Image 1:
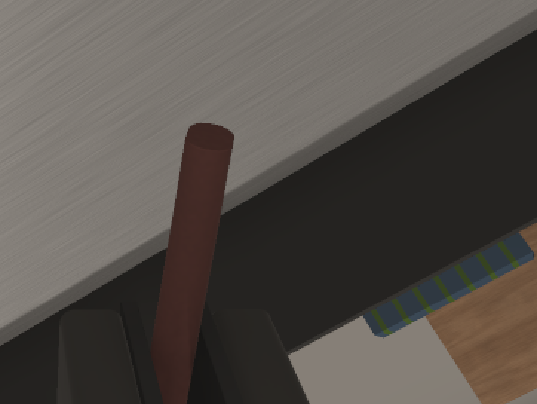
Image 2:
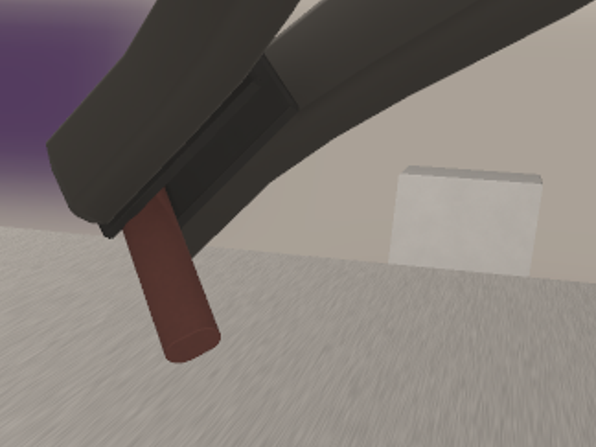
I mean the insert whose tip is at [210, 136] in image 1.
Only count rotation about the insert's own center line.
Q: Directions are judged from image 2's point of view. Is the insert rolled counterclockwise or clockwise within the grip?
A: clockwise
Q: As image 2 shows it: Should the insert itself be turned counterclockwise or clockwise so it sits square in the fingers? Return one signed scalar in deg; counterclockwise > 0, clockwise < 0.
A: +19.6
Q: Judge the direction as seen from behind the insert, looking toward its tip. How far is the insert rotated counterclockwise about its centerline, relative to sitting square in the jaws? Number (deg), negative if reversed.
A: +19.6
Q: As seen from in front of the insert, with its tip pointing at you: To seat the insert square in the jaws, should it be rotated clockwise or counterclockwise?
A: counterclockwise
